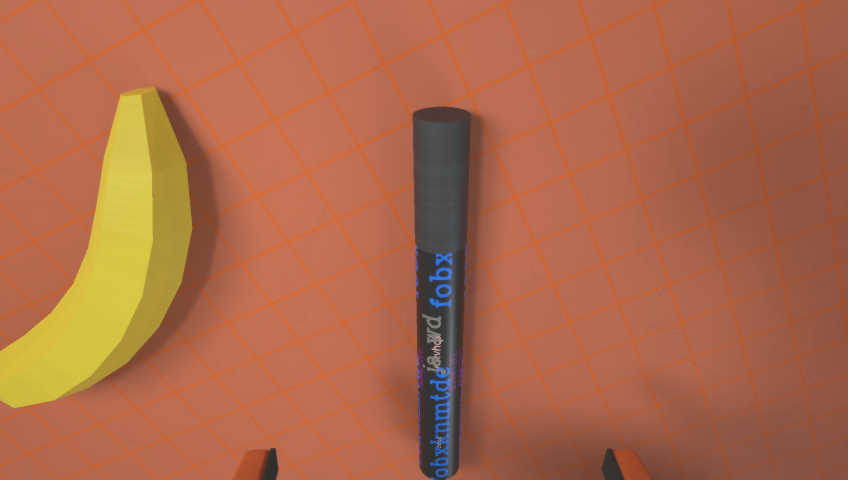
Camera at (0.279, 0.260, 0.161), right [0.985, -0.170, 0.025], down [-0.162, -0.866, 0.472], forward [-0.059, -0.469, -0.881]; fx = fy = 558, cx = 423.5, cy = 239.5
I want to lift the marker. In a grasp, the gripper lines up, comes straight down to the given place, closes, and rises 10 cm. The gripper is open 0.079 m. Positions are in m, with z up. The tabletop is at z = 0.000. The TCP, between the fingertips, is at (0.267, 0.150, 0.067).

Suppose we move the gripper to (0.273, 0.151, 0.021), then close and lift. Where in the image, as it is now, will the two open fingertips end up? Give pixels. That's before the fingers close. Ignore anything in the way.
(326, 331) and (578, 333)

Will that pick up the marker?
No.

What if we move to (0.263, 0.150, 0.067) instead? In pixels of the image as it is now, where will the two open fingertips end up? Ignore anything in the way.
(262, 460) and (588, 460)

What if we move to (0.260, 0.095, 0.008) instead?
(335, 433) and (541, 433)

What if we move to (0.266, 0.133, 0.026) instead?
(317, 389) and (563, 390)

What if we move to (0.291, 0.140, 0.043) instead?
(389, 400) and (663, 401)

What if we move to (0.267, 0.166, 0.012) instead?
(298, 277) and (548, 280)

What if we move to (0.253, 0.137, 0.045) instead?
(261, 431) and (534, 431)

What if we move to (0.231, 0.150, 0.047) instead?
(166, 417) and (453, 418)
